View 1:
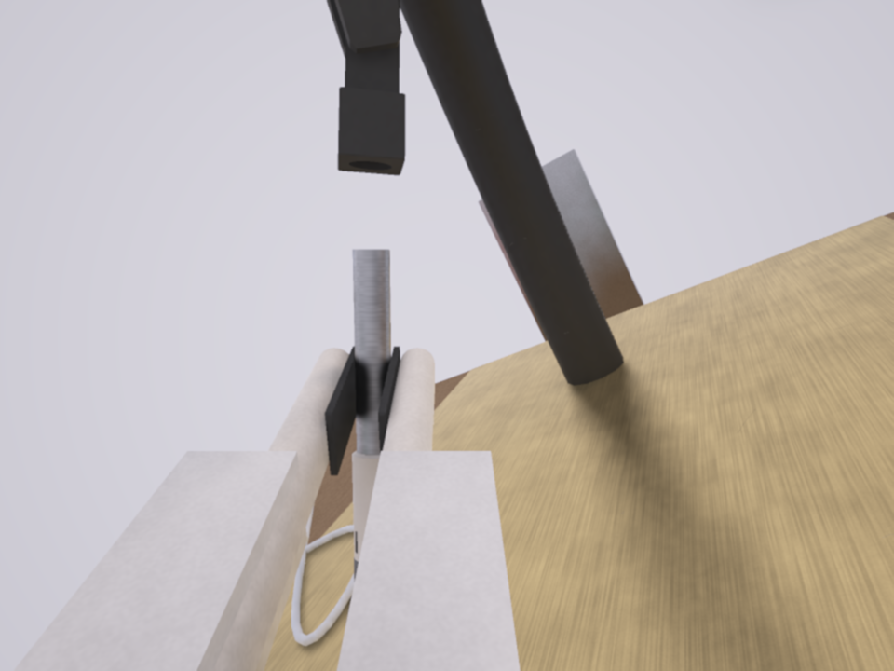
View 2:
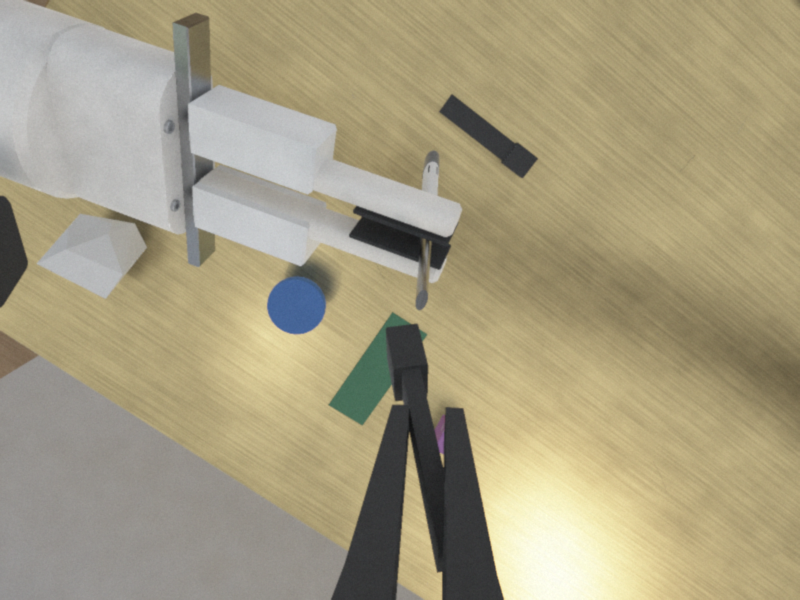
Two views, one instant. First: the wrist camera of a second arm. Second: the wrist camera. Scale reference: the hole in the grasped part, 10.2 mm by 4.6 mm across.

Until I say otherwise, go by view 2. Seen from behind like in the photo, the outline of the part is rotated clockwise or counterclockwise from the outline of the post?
counterclockwise

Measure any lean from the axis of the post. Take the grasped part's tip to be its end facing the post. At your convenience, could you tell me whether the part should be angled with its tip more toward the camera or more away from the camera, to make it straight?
Away

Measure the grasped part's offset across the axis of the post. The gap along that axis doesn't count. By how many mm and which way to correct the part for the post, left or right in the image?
5 mm right

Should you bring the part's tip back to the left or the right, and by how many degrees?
The right, 13°
